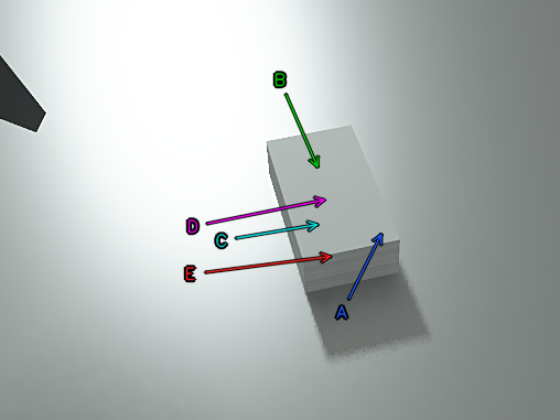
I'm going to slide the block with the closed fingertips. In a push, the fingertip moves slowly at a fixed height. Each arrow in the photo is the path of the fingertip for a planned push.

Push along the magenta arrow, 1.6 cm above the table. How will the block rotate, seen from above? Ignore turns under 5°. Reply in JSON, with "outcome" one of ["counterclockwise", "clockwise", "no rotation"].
{"outcome": "no rotation"}
